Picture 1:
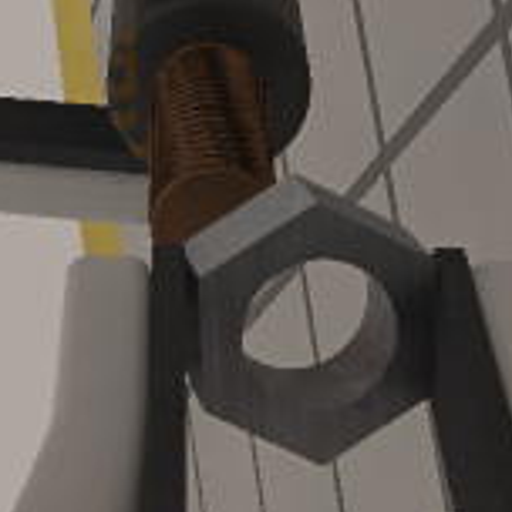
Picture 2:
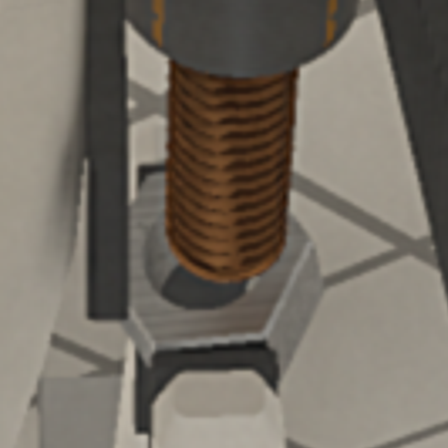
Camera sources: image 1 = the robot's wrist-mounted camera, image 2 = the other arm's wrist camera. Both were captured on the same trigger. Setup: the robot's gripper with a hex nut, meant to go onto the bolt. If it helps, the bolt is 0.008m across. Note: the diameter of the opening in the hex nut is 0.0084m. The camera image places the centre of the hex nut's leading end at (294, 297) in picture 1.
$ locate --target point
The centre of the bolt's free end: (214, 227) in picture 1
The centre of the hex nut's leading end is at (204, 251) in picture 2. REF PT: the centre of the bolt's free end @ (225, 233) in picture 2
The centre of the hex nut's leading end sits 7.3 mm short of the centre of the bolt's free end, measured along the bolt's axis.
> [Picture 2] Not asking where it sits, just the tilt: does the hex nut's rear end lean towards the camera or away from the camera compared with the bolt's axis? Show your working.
Leading end at (204, 251)
10 mm back along its center line: (224, 325)
If it were straight, that would be at (200, 346)
The difference has a component of 19.7 px away from the camera
At about 12.36 px/mm, that's 19.7 / 12.36 = 1.6 mm
Its rear end leans asin(1.6 / 10) = 9° that way, so its leading end points towards the camera
So: Away

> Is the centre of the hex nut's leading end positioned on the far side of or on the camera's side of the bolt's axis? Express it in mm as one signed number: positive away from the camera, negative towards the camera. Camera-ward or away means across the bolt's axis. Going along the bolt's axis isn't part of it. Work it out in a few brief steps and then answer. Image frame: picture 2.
Picture 2: leading end at (204, 251), bolt at (225, 233)
Picture 1: leading end at (294, 297), bolt at (214, 227)
Let g be the gap along the axis, d the offset away from picture 2's camera, and s the offset to the right in picture 2
s ≈ -1.3 mm
In picture 2 it looks 1.3 mm out along the axis: 0.63 g - 0.78 d - 0.01 s = 1.3
In picture 1 it looks 4.4 mm across the axis (right is positive): 1.0 d - 0.06 s = 4.4
Solving: g = 7.4 mm, d = 4.3 mm
So: 4.3

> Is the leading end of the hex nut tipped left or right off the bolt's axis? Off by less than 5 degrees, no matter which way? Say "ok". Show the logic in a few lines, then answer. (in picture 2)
Leading end at (204, 251)
10 mm back along its center line: (224, 325)
If it were straight, that would be at (200, 346)
The difference has a component of 23.7 px right
At about 14.35 px/mm, that's 23.7 / 14.35 = 1.7 mm
Its rear end leans asin(1.7 / 10) = 10° that way, so its leading end points left
So: Left
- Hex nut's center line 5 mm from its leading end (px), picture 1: (312, 325)
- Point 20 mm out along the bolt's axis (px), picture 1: (221, 400)
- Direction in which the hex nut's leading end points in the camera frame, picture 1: [-0.15, -0.15, 0.98]
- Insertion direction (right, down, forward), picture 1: [-0.01, -0.33, 0.94]
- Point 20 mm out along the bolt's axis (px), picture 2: (216, 427)
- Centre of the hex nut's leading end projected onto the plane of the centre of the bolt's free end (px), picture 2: (207, 177)
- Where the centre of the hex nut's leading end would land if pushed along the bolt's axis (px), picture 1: (288, 240)
